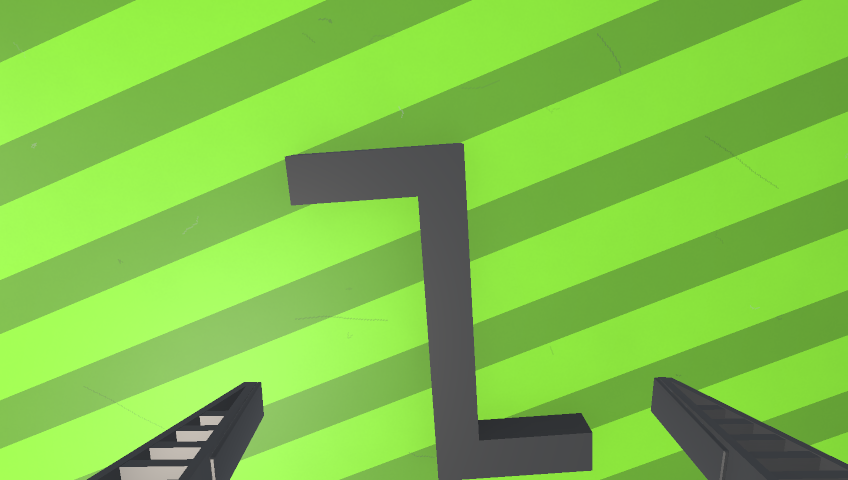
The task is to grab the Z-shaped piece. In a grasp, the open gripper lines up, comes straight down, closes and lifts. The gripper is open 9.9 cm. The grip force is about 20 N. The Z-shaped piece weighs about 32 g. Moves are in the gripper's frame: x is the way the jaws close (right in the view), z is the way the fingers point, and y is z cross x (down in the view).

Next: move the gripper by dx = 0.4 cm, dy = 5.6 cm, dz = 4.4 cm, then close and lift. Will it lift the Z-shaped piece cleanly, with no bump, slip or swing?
No.

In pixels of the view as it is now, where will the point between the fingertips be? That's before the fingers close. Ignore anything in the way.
(459, 471)

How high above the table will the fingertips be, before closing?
0.6 cm

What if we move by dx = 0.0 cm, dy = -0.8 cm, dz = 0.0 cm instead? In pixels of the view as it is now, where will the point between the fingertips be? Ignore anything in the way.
(458, 368)

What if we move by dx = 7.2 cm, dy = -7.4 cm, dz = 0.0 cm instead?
(782, 90)
